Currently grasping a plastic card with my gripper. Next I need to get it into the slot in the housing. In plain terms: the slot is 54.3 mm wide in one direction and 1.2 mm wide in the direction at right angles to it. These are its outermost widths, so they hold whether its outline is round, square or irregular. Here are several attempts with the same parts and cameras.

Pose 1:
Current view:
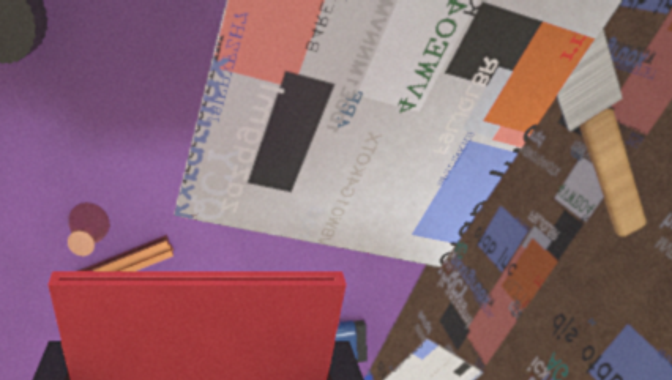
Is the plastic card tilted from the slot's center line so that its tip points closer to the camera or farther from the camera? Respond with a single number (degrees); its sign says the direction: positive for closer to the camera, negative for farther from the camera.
0
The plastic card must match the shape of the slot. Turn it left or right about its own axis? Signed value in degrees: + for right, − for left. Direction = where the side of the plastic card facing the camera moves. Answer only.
-5
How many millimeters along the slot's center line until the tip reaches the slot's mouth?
8 mm

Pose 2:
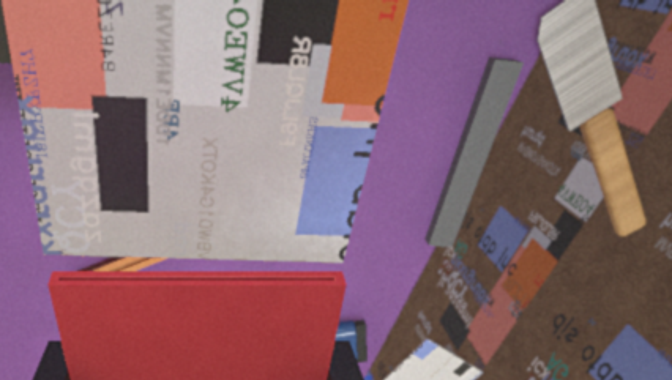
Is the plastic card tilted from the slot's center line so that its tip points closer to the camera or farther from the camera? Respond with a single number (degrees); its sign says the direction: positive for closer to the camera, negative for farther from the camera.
1
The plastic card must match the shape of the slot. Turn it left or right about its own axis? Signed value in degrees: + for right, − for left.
-2
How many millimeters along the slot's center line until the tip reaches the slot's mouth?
8 mm

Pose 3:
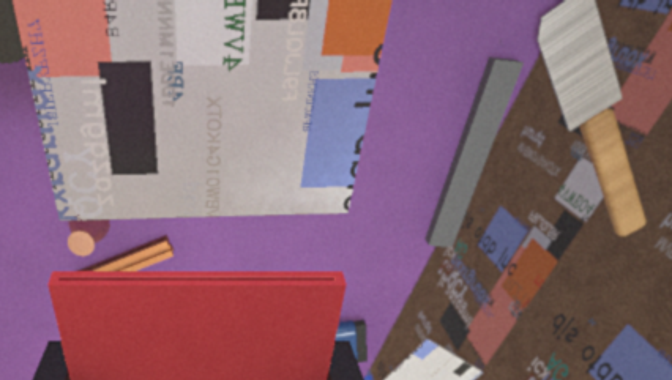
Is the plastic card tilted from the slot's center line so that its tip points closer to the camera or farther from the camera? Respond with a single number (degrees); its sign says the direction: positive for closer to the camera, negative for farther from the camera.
-3
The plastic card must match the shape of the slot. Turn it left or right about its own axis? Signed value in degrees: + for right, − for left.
-3
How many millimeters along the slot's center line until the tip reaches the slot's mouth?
11 mm

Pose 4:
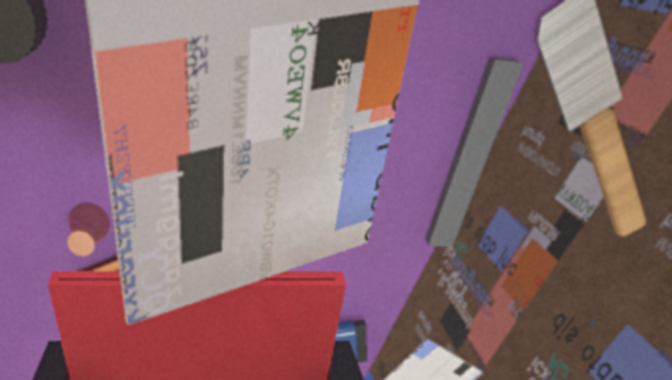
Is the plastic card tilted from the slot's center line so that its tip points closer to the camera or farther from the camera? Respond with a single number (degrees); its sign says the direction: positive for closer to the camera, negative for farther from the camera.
1
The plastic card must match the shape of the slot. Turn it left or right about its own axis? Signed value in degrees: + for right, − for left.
-31
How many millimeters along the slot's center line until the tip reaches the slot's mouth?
2 mm

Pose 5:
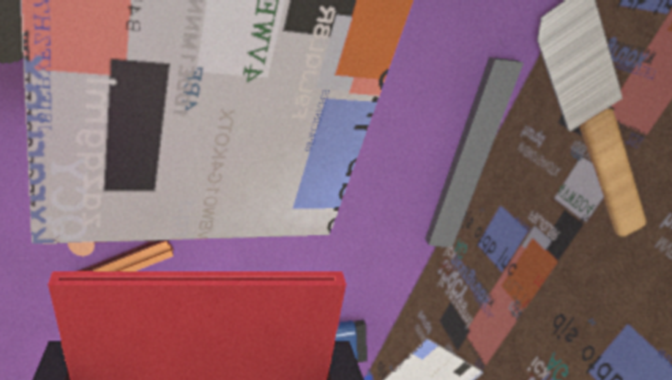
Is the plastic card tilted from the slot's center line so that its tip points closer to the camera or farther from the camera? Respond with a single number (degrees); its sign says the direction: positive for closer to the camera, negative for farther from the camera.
1
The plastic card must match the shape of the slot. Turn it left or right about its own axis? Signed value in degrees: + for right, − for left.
-20
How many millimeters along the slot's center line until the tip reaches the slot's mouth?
13 mm

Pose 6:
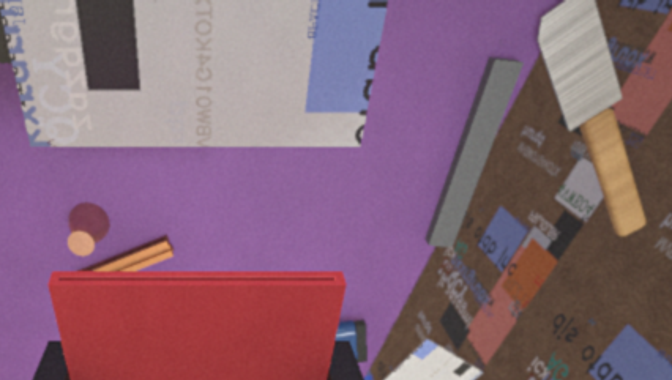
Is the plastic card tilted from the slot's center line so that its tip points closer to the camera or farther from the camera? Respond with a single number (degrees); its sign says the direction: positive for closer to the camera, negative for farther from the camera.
0
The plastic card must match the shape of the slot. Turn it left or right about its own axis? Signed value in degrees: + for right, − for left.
0
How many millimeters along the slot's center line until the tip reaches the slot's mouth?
26 mm
